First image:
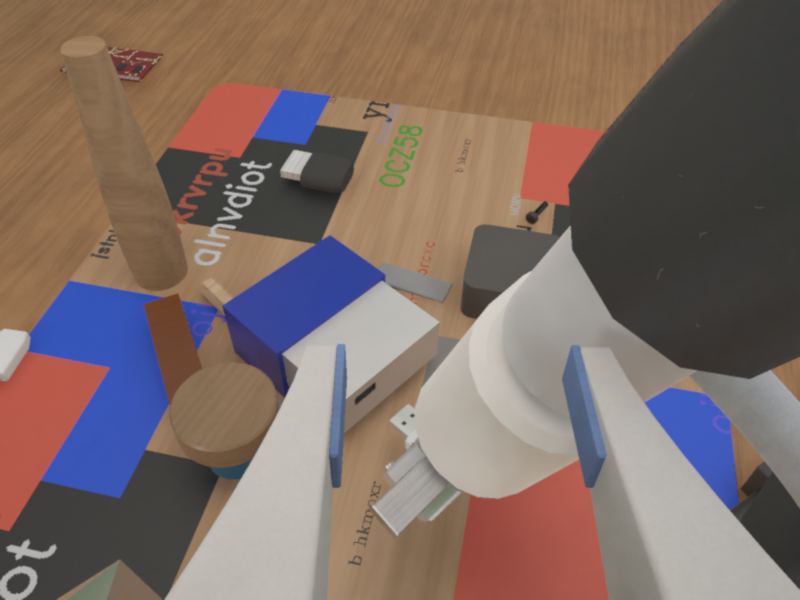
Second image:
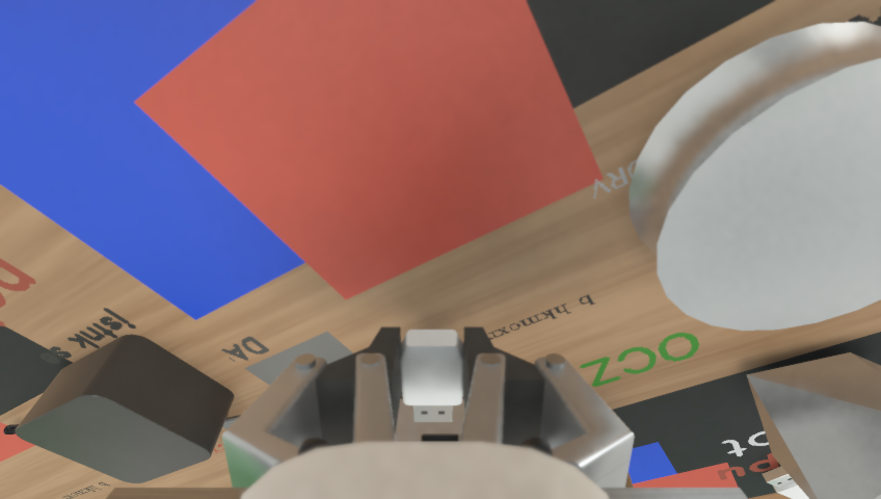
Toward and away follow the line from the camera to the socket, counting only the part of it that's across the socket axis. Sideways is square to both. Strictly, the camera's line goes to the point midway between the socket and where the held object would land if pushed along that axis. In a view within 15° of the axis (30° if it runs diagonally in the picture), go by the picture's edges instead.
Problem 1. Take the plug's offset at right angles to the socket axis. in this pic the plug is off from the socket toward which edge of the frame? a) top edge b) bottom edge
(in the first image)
a
